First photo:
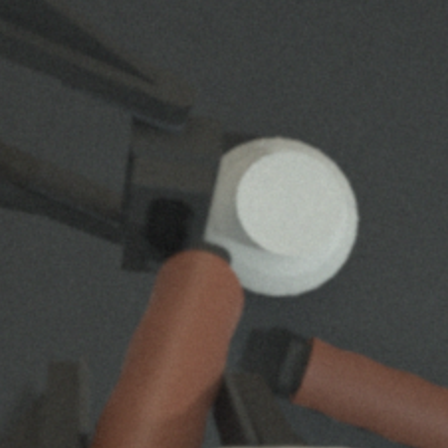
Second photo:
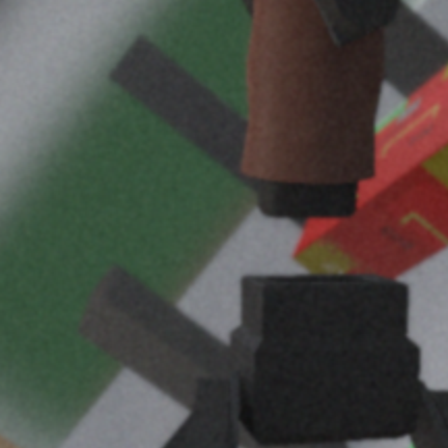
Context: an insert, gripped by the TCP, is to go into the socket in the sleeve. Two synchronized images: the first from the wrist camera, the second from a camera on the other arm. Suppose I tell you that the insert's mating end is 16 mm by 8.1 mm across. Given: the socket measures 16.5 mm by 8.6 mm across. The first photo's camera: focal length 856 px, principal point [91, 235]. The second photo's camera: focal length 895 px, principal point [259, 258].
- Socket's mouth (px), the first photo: [164, 234]
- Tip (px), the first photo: [205, 273]
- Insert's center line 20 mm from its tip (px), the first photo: [178, 351]
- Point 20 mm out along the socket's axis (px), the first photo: [159, 310]
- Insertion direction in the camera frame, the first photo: [0.11, -0.66, 0.74]
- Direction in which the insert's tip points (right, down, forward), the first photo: [0.32, -0.61, 0.73]
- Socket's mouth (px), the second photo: [322, 278]
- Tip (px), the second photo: [306, 212]
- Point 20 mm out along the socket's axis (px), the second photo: [325, 149]
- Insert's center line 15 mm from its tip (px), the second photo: [312, 120]
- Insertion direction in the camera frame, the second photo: [-0.01, 1.00, 0.09]
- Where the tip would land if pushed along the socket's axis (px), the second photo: [305, 273]
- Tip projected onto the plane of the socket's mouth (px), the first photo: [206, 237]

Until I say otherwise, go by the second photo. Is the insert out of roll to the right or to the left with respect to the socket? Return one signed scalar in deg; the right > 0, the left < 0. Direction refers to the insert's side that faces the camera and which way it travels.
0

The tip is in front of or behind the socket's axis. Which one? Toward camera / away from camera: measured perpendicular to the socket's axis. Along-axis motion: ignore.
Behind

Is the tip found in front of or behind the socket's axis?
Behind

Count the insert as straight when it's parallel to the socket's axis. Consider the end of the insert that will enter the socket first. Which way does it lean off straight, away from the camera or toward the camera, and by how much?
Away from the camera, 12°

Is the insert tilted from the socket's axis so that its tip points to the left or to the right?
Left
